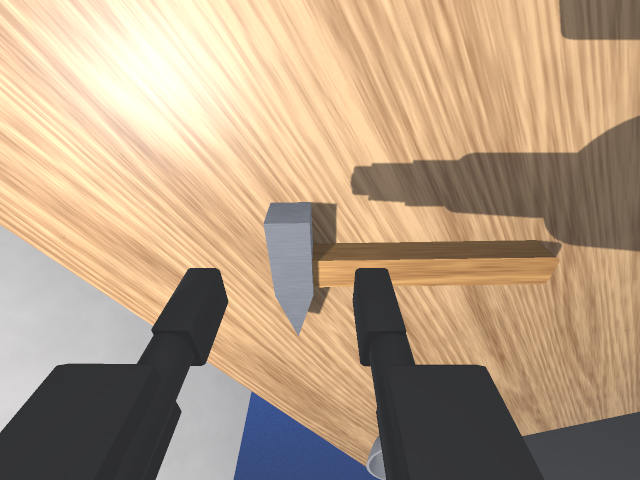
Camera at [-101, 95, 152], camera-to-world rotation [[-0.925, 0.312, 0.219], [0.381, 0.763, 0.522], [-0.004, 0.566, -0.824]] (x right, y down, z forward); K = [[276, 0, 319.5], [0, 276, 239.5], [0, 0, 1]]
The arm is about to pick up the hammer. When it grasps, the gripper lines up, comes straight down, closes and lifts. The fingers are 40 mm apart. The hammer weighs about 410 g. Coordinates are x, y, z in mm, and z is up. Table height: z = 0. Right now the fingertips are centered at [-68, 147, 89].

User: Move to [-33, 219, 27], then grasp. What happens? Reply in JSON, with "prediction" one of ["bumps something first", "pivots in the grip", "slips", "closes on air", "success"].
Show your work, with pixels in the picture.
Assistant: Open fingertips: [267, 308] and [327, 308]
Their height above the table: 27 mm
Way in: clear.
Between the pads: nothing. They close 2 mm short of it.
Answer: {"prediction": "closes on air"}

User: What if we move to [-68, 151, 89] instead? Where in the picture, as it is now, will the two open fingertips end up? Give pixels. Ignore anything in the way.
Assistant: [232, 294] and [357, 295]

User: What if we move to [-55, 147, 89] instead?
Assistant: [190, 297] and [314, 297]

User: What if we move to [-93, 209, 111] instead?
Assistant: [368, 431] and [484, 431]

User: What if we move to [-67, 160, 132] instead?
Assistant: [196, 470] and [386, 471]

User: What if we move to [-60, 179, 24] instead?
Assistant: [276, 246] and [346, 246]

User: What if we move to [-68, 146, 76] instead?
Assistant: [234, 257] and [348, 257]

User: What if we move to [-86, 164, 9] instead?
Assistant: [309, 198] and [379, 198]
